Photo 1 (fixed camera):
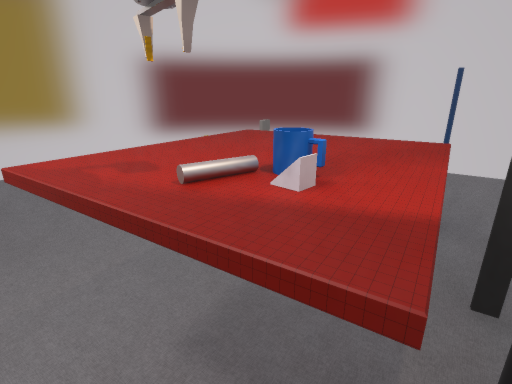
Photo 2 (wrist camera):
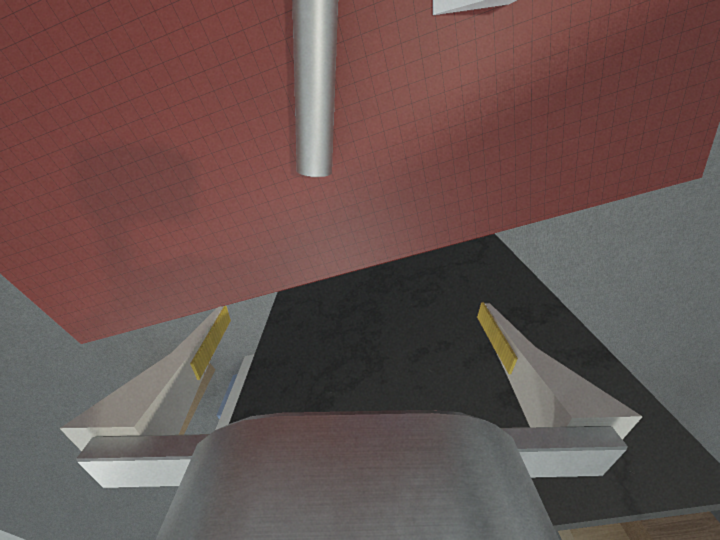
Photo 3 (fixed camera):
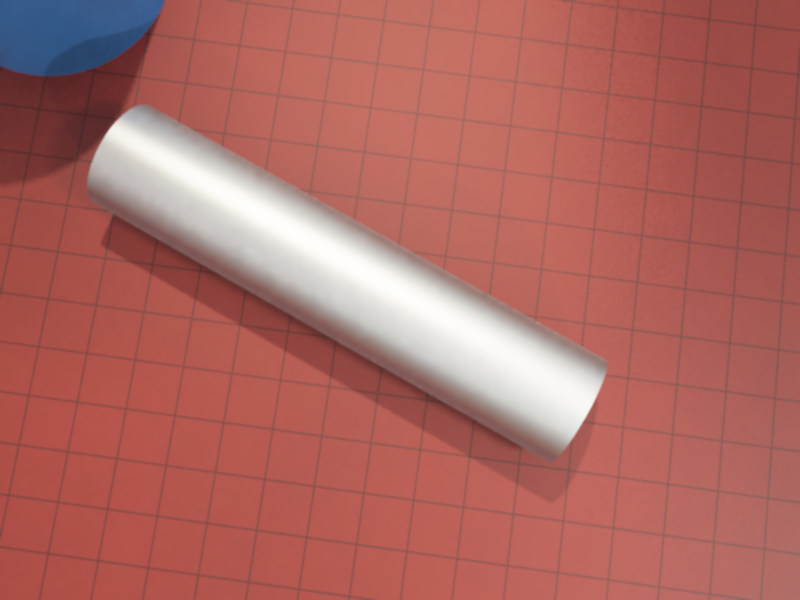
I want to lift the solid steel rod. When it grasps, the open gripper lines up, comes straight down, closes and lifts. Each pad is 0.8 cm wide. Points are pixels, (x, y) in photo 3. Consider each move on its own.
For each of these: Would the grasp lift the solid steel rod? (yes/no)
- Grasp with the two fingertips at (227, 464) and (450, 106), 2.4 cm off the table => no
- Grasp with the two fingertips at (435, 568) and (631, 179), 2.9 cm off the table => no
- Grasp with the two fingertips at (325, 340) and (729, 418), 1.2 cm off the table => no
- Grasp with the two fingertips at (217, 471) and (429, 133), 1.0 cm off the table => yes
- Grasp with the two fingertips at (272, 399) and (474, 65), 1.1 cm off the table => yes
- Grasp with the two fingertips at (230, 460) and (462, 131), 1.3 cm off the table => yes
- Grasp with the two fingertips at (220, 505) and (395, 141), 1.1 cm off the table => yes
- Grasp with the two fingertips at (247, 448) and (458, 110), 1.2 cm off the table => yes
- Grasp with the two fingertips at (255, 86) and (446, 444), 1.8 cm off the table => no
